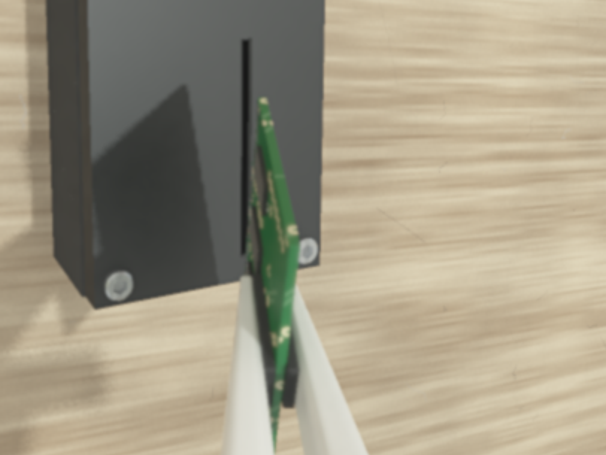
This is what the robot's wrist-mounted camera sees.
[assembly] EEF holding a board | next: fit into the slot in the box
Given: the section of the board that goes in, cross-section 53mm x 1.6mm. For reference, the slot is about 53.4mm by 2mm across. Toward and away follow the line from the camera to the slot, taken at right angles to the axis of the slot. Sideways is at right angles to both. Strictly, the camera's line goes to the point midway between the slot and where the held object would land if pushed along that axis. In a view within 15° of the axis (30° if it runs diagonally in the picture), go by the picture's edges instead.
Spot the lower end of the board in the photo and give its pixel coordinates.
[253, 205]

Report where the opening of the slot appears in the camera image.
[246, 150]

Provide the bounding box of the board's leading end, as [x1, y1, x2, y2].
[242, 99, 265, 296]

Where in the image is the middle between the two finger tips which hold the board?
[264, 291]

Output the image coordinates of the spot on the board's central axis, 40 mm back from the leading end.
[276, 360]

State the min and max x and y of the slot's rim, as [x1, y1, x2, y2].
[242, 41, 250, 254]

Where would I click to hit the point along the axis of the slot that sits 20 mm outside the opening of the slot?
[293, 170]

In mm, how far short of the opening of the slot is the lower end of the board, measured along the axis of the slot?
19.8 mm

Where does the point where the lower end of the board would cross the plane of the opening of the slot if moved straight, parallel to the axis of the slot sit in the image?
[210, 181]

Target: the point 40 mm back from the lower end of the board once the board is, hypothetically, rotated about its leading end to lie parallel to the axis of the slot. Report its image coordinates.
[383, 279]

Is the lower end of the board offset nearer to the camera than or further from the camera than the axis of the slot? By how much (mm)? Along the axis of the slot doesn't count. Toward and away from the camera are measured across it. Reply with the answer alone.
Nearer, 5.3 mm

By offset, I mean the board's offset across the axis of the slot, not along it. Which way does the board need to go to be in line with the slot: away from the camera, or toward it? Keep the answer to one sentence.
It needs to go away from the camera.

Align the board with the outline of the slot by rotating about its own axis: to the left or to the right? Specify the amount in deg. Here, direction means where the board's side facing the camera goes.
Right, 3°

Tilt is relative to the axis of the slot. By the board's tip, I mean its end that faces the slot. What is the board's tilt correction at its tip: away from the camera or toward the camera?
The tip needs 12° toward the camera.

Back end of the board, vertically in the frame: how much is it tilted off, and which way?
29°, down

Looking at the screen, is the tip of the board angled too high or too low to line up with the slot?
Too high

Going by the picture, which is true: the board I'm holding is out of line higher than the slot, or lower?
lower

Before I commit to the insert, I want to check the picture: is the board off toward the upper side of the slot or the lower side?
It's off toward the lower side in the picture.
